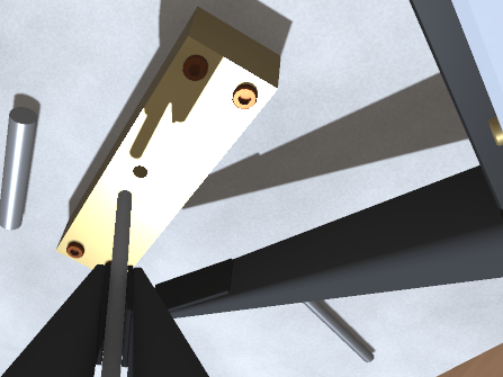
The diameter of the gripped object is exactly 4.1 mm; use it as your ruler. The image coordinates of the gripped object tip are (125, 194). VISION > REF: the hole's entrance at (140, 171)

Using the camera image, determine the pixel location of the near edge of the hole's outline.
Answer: (142, 166)
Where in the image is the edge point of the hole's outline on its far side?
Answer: (138, 177)
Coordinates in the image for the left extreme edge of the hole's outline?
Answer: (132, 169)
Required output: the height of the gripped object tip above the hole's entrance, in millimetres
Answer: 11 mm
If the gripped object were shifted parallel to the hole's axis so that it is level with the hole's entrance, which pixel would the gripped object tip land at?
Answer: (133, 170)
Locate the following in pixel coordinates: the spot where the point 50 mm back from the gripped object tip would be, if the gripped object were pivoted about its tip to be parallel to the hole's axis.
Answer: (77, 334)
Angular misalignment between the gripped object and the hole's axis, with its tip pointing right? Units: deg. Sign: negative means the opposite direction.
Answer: -9
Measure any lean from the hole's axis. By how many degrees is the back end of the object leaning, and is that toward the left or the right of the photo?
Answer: 9°, toward the right.
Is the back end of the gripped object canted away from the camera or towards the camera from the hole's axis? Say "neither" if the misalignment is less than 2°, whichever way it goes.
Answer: towards
